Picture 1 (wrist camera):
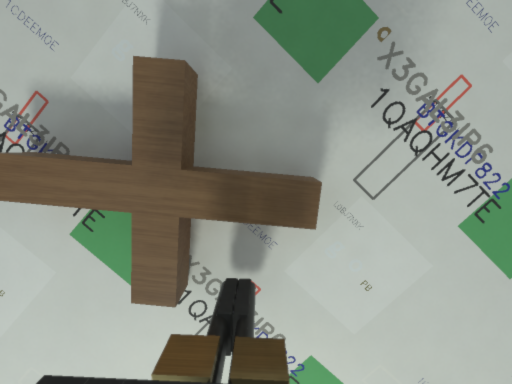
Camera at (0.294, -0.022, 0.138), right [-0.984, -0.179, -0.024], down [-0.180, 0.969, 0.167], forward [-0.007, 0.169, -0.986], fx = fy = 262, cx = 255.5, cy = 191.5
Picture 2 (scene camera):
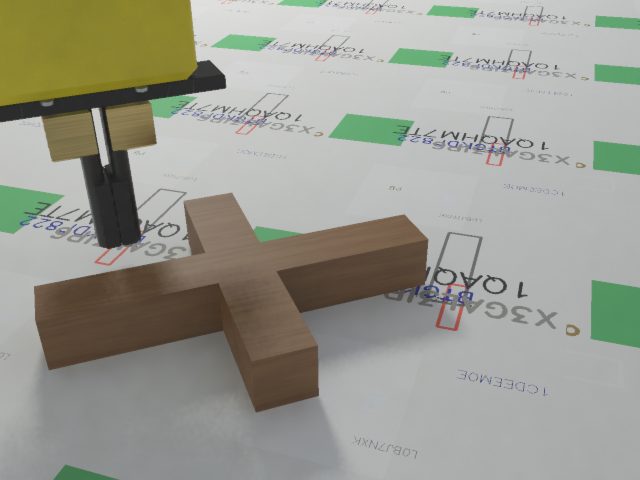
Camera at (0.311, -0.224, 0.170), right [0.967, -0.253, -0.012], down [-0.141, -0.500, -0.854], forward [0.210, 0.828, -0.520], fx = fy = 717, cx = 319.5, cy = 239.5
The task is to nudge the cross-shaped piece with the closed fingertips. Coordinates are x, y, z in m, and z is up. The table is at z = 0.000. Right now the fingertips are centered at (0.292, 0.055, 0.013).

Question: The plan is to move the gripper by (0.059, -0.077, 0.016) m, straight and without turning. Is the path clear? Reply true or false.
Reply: false

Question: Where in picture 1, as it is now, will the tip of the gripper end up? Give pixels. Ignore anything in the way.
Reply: (125, 121)

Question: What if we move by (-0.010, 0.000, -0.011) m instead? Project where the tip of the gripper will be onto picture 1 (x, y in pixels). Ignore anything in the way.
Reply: (256, 288)

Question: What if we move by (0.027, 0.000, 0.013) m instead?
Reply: (178, 300)
